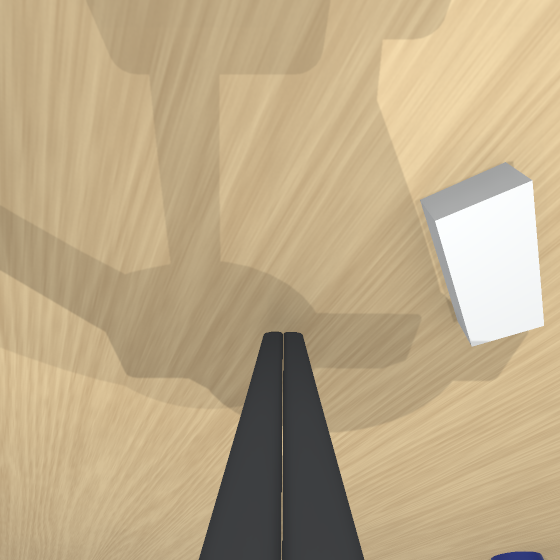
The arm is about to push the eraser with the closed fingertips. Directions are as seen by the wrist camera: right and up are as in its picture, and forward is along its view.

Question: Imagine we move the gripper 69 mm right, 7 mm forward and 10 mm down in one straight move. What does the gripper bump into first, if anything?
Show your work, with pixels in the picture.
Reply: Path of the gripper's tip: [283, 338] to [462, 361]
Height above the table: 6 mm to 6 mm
Nothing is in the way.
Answer: Nothing

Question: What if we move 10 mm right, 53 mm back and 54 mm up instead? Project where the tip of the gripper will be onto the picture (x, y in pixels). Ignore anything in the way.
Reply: [334, 119]

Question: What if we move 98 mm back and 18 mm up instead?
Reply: [296, 334]
